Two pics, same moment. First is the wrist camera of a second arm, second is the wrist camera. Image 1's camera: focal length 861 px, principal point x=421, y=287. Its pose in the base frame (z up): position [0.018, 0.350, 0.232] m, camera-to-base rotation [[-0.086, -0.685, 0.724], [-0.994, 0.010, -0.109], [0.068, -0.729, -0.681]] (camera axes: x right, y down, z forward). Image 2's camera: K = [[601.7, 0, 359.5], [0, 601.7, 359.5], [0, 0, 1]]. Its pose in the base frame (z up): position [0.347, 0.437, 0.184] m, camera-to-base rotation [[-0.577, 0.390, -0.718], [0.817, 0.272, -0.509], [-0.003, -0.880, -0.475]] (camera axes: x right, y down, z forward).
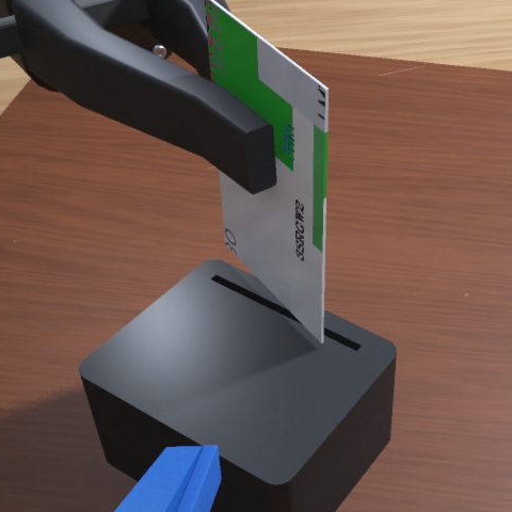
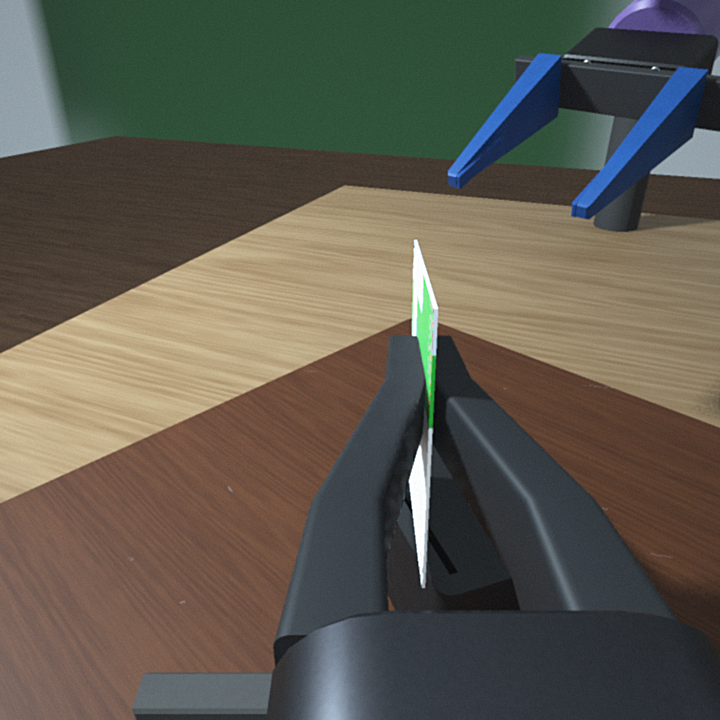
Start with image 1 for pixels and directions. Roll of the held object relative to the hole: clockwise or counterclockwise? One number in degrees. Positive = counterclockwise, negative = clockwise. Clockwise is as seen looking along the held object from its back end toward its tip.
-20
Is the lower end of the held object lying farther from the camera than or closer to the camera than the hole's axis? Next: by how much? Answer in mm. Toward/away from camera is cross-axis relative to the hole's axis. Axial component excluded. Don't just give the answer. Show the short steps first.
Image 1: tip at x=271, y=291, hole at x=283, y=311
Image 2: tip at x=415, y=522, hole at x=415, y=512
Let g be the gap along the axis, d the offset away from image 1's camera, and s the offset to the right in image 1
s ≈ -3.2 mm
In image 1 it looks 6.6 mm out along the axis: 0.71 g + 0.7 d + 0.01 s = 6.6
In image 2 it looks -3.3 mm out along the axis: 0.74 g - 0.62 d + 0.27 s = -3.3
Solving: g = 2.5 mm, d = 6.9 mm
Answer: 6.9 mm farther
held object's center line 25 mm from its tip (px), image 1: x=269, y=229
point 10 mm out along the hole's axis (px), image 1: x=282, y=287
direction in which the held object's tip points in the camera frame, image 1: [-0.09, 0.72, 0.69]
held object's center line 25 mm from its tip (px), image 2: x=417, y=459
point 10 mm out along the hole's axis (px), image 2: x=416, y=489
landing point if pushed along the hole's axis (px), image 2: x=415, y=528
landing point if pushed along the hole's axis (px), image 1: x=272, y=296
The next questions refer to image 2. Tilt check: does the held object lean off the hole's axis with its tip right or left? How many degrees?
1 deg right
